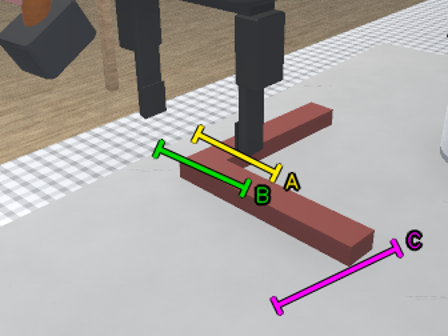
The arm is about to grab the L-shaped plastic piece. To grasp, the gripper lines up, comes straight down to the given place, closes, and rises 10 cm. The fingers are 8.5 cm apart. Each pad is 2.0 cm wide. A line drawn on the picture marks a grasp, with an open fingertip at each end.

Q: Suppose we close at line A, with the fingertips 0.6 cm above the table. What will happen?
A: It's held firmly, and lifts cleanly.
